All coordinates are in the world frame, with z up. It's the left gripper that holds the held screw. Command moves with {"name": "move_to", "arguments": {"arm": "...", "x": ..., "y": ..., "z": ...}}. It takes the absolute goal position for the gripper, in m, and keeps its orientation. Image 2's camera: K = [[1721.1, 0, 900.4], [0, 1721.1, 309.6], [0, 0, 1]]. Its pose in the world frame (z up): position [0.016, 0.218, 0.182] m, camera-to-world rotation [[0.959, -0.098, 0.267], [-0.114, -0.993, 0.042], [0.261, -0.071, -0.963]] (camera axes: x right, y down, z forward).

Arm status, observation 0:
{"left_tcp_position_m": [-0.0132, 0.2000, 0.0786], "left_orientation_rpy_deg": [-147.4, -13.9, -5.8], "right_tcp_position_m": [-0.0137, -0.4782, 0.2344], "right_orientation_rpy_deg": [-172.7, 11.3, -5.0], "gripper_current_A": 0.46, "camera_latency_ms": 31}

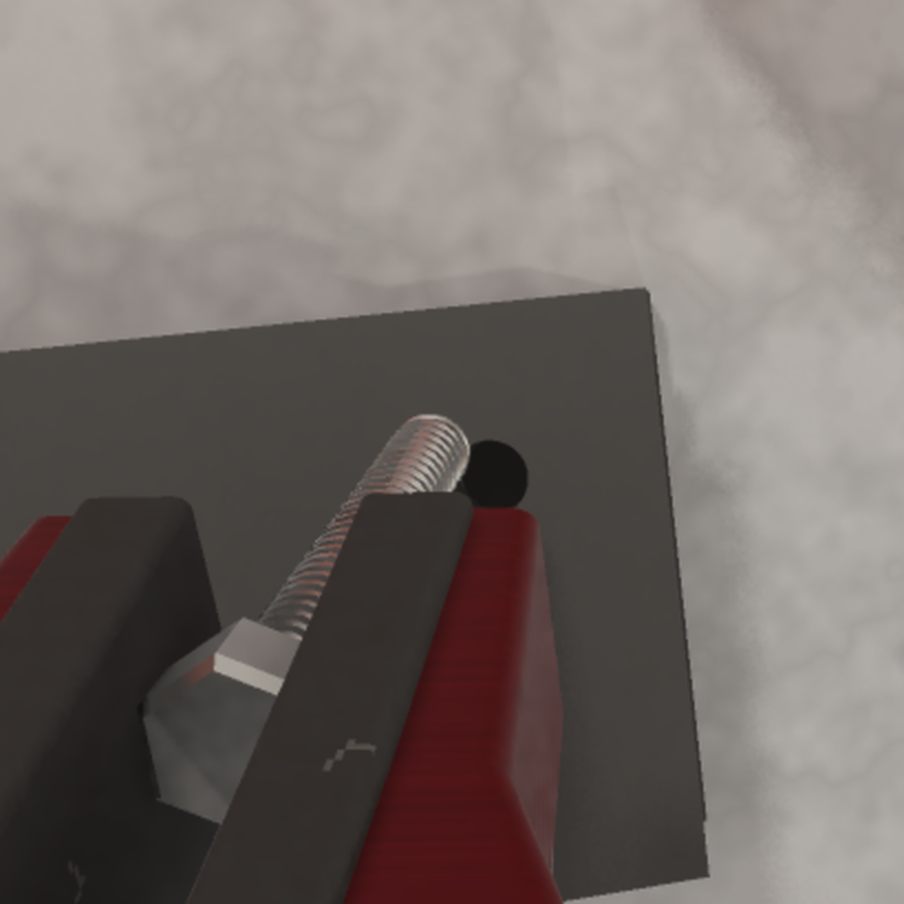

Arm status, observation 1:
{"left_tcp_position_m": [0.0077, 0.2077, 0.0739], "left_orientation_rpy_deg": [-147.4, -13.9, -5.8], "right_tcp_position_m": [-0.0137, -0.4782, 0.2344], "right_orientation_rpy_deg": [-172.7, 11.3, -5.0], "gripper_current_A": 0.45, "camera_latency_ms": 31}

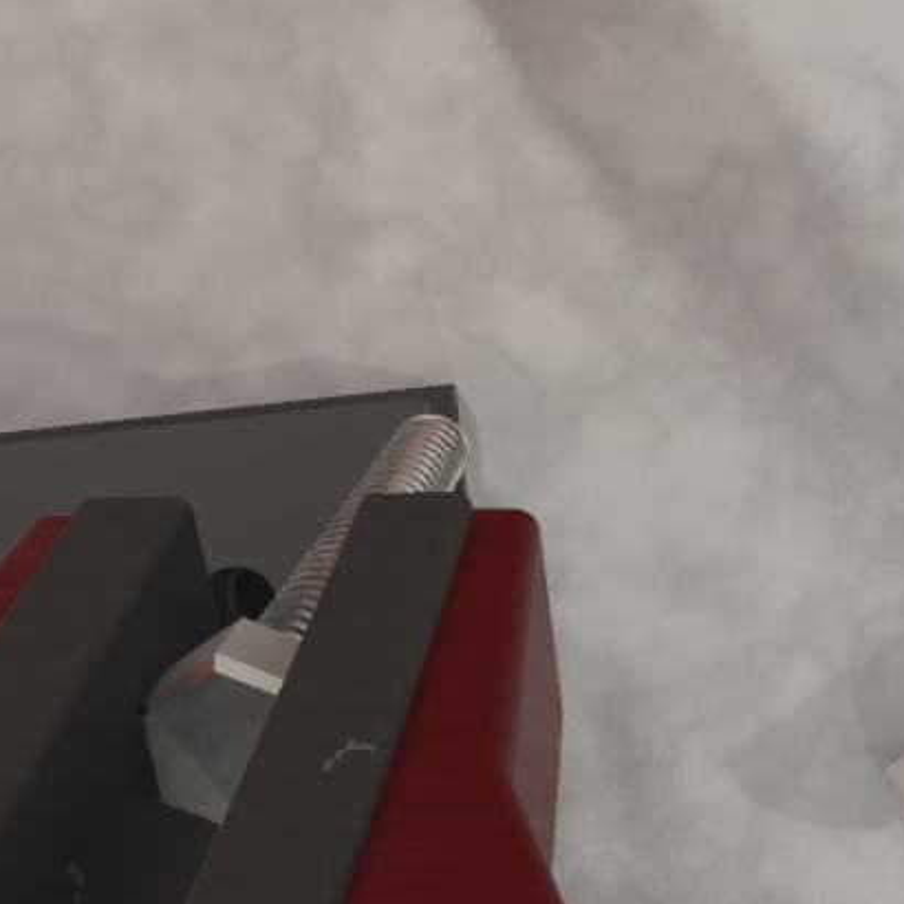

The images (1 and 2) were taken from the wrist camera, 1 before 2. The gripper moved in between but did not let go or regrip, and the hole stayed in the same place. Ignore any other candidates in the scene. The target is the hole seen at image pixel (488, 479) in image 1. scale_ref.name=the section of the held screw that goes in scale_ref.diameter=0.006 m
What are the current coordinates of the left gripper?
[0.0077, 0.2077, 0.0739]
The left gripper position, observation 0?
[-0.0132, 0.2000, 0.0786]
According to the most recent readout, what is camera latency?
31 ms
